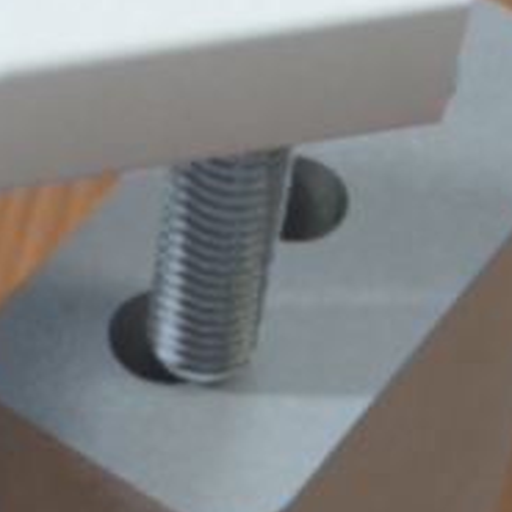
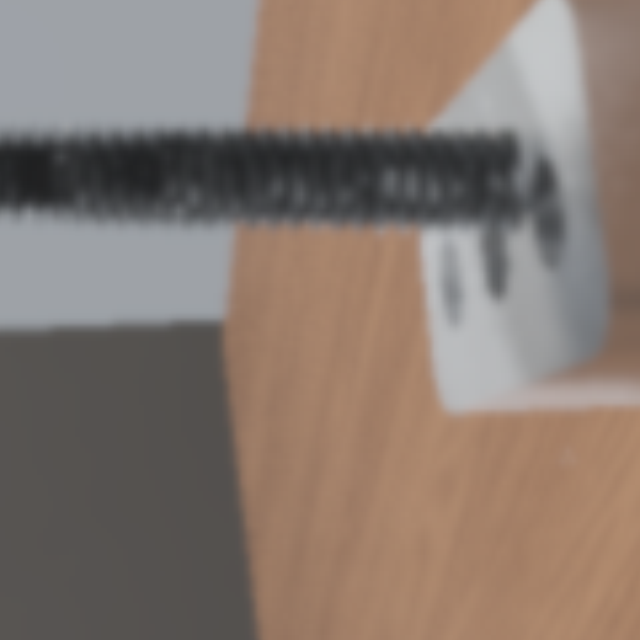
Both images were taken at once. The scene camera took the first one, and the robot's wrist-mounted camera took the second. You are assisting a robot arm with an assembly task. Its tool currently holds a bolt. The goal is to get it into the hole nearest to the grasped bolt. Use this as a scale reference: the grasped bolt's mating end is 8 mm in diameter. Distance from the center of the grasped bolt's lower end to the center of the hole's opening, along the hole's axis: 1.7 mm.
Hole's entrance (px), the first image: (167, 336)
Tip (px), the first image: (202, 335)
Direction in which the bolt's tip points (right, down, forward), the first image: [-0.09, 0.56, 0.83]
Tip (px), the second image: (517, 180)
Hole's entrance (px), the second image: (547, 213)
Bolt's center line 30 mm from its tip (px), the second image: (105, 175)
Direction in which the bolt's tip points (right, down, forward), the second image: [1.00, 0.01, 0.02]
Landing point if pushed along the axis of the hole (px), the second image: (541, 179)
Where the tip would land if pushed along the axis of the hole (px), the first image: (201, 350)
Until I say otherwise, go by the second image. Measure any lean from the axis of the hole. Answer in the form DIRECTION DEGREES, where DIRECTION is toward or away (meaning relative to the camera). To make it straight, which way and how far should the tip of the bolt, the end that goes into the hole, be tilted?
toward 3
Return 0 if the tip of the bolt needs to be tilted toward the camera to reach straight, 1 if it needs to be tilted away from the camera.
0
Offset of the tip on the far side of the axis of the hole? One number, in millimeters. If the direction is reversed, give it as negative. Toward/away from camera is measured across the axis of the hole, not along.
1.0
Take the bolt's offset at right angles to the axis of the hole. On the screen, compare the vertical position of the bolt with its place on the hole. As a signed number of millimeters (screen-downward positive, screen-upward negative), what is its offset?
-2.4 mm
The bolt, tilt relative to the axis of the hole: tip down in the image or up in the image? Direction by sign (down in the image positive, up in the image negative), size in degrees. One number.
3
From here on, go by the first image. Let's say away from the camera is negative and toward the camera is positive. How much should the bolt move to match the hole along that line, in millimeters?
-0.8 mm
